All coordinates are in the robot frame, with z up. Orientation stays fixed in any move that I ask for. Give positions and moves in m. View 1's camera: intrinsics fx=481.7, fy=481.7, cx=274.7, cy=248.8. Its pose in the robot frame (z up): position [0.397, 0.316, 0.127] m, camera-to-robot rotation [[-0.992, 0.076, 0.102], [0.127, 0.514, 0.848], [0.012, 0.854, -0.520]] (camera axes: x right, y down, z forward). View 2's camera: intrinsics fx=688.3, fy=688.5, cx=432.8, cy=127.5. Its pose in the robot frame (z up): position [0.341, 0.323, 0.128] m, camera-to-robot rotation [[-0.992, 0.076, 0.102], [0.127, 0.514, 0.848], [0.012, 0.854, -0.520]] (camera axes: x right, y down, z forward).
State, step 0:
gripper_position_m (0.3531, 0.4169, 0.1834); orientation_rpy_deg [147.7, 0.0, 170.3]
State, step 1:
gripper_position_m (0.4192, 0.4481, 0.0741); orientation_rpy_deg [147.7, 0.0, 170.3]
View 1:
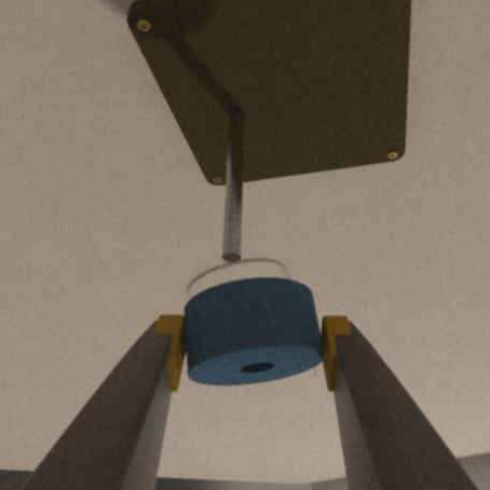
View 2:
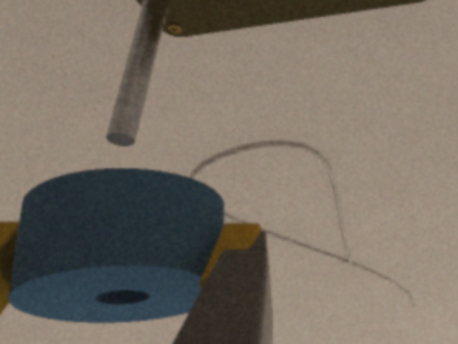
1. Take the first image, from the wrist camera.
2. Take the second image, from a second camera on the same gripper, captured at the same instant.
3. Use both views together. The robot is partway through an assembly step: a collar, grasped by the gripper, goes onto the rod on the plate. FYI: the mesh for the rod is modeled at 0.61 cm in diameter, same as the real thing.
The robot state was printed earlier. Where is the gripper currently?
(0.4192, 0.4481, 0.0741)
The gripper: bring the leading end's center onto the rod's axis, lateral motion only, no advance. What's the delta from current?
(0.0061, 0.0004, 0.0000)
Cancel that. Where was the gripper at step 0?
(0.3531, 0.4169, 0.1834)
